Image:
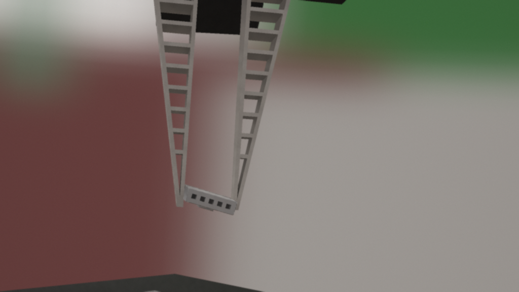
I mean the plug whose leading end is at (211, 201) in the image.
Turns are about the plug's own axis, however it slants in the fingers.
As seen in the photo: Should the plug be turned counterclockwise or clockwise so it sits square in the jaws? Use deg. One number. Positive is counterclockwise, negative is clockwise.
+13
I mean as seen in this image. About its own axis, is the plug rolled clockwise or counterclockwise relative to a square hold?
clockwise
